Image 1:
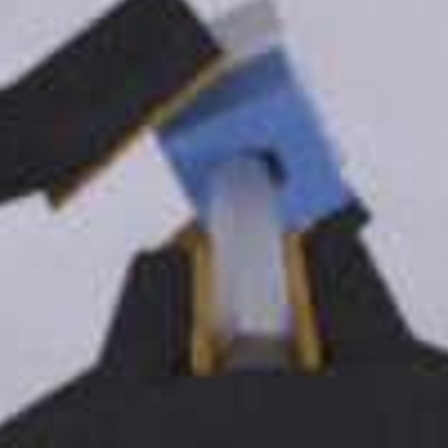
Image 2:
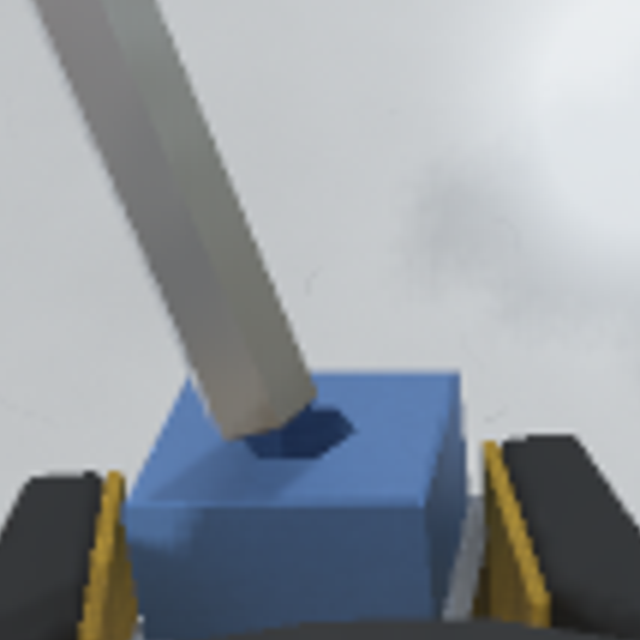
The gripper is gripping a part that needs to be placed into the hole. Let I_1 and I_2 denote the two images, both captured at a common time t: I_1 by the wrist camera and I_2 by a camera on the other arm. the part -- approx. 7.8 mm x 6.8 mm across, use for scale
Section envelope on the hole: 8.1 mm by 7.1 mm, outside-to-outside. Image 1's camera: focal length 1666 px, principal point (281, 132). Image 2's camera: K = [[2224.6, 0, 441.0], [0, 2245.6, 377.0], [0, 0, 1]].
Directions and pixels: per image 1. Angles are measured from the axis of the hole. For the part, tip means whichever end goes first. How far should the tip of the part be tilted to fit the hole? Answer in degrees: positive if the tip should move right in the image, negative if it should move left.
-3°

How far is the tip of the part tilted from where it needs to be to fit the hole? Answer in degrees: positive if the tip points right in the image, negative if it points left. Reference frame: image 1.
+3°

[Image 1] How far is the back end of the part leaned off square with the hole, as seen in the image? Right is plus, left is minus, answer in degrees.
-3°

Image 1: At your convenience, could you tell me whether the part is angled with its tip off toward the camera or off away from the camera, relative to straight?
Away

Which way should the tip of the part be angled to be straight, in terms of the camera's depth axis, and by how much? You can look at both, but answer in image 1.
Toward the camera, 15°

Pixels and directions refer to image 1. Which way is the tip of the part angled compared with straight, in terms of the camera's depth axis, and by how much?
Away from the camera, 15°

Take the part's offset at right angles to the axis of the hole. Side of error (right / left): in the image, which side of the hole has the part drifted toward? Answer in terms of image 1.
Left

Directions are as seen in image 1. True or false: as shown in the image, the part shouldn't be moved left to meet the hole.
True

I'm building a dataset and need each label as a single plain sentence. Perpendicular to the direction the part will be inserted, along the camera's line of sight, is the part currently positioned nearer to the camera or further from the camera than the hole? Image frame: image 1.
It is positioned nearer to the camera.
